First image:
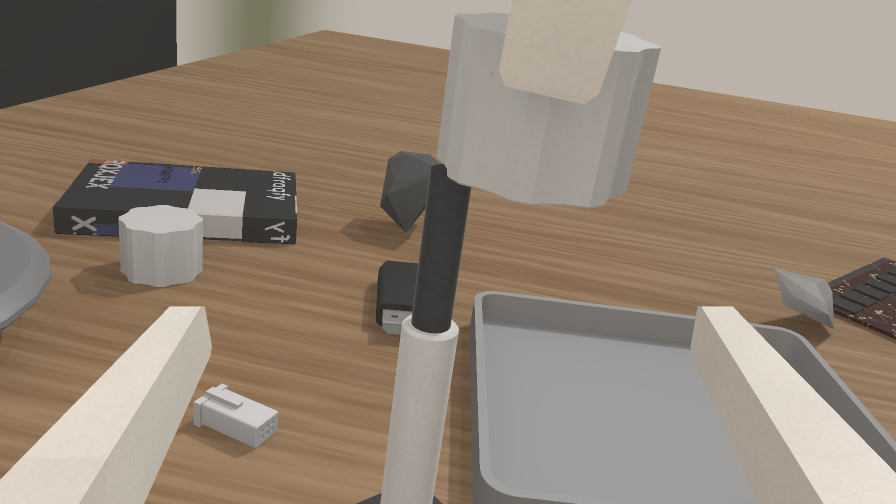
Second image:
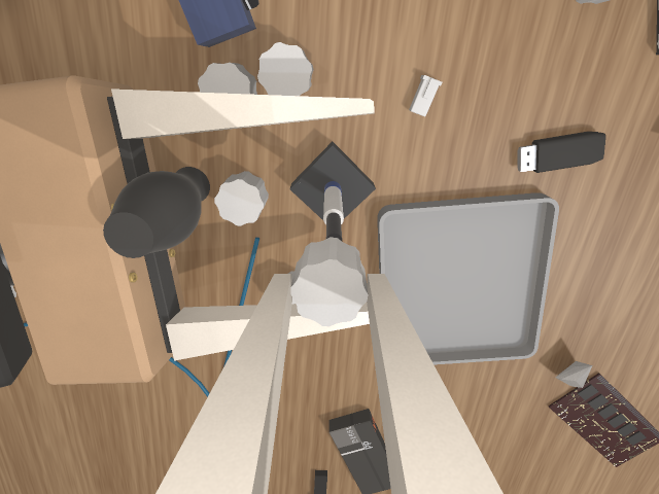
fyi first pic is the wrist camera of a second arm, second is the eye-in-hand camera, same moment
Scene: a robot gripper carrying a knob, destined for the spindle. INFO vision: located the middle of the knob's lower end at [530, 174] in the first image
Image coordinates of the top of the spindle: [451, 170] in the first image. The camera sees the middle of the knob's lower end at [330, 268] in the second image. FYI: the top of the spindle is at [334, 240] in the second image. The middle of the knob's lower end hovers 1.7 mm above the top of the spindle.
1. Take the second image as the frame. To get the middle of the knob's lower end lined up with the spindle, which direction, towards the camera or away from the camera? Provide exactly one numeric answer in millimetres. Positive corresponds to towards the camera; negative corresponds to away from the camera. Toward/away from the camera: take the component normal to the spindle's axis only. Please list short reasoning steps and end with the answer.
The second image: leading end at [330, 268], spindle at [334, 240]
The first image: leading end at [530, 174], spindle at [451, 170]
Let g be the gap along the axis, d the offset away from the second image's camera, and s the offset to the right in the second image
s ≈ -1.6 mm
In the second image it looks 11.1 mm out along the axis: 0.39 g + 0.92 d + 0.01 s = 11.1
In the first image it looks 1.1 mm out along the axis: 0.96 g - 0.01 d + 0.28 s = 1.1
Solving: g = 1.7 mm, d = 11.3 mm
=> 11.3
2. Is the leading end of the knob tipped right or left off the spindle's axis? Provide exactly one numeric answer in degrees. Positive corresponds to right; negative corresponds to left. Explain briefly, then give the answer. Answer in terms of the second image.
Leading end at [330, 268]
20 mm back along its center line: [329, 294]
If it were straight, that would be at [330, 294]
The difference has a component of 1.4 px left
At about 2.82 px/mm, that's 1.4 / 2.82 = 0.5 mm
Its back end leans asin(0.5 / 20) = 1° that way, so its leading end points right
=> 1
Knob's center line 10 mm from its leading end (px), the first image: [542, 105]
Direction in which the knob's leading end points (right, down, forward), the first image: [-0.13, 0.90, 0.41]
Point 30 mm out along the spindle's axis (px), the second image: [335, 276]
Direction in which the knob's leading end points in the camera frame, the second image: [0.02, -0.40, 0.92]
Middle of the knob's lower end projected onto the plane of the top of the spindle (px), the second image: [330, 266]
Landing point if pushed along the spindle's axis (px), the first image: [528, 185]
